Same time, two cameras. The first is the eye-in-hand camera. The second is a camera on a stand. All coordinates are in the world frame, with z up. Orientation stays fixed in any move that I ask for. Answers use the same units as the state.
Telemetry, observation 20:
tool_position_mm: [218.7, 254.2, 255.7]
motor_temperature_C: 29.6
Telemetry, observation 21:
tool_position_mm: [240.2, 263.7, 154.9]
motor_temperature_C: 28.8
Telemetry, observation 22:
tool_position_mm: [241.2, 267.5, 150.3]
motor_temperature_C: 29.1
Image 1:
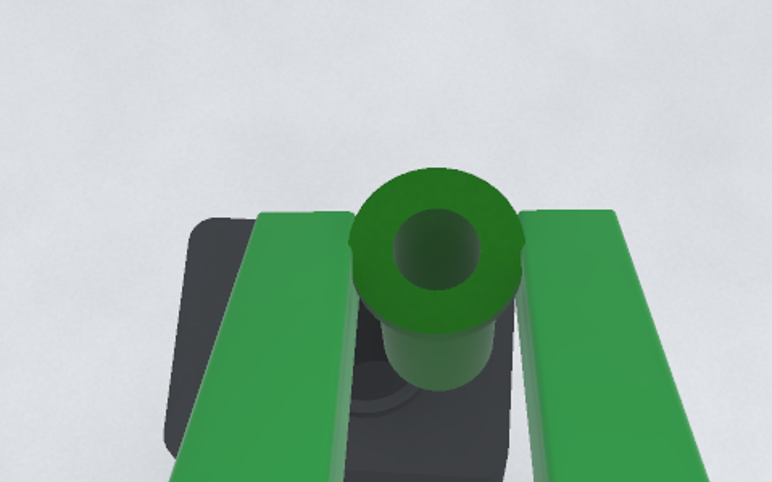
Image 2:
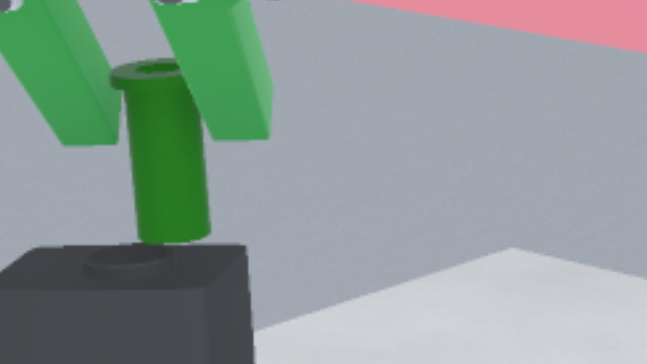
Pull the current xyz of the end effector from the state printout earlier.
[241.2, 267.5, 150.3]
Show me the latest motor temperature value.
29.1 C
